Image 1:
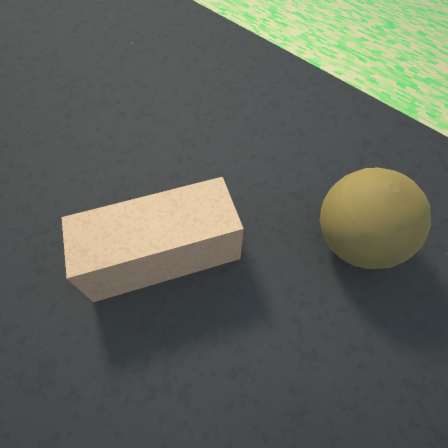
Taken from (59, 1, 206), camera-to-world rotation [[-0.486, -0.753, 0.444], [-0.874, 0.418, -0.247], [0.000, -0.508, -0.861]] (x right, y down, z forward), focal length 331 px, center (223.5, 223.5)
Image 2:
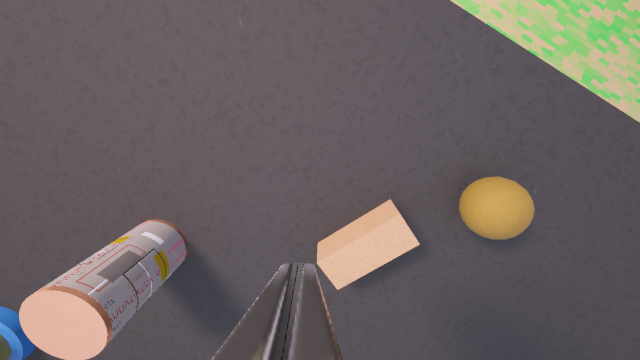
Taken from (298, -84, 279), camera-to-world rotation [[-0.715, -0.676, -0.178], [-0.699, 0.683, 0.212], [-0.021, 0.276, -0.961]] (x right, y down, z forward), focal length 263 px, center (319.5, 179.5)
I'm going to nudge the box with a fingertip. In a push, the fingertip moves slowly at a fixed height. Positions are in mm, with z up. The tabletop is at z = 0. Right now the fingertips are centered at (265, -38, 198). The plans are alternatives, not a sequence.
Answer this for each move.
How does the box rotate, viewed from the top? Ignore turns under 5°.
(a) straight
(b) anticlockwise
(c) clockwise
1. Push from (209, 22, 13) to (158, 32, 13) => b
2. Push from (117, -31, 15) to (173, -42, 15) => b
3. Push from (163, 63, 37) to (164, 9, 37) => a
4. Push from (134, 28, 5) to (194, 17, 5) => c
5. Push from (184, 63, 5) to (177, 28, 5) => a
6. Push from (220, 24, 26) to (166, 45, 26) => b
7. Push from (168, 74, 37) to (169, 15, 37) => a
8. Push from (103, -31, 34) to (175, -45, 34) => b
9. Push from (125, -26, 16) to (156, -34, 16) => b
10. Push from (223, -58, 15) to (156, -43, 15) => c
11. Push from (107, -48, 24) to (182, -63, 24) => b
